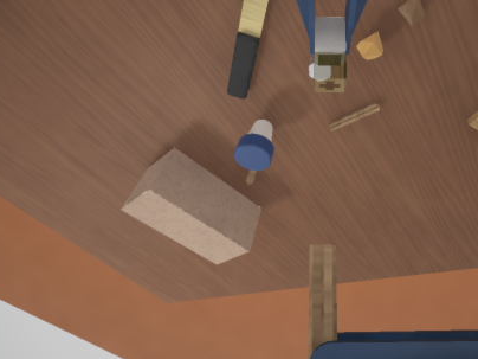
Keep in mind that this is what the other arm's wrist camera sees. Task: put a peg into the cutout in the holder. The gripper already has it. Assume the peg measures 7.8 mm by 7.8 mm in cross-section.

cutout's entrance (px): [329, 85]
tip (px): [322, 244]
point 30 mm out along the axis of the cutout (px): [330, 157]
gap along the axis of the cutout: 60.2 mm
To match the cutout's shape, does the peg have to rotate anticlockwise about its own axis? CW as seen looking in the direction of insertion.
yes
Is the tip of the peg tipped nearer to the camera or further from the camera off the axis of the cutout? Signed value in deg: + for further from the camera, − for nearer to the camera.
2.4
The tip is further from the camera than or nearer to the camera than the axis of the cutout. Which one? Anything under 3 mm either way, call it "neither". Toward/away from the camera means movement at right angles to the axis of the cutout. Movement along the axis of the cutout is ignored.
nearer
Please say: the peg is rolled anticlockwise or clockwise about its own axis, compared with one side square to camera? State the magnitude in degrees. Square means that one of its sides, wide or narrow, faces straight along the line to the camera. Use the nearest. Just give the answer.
24.6° clockwise
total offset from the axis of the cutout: 10.9 mm
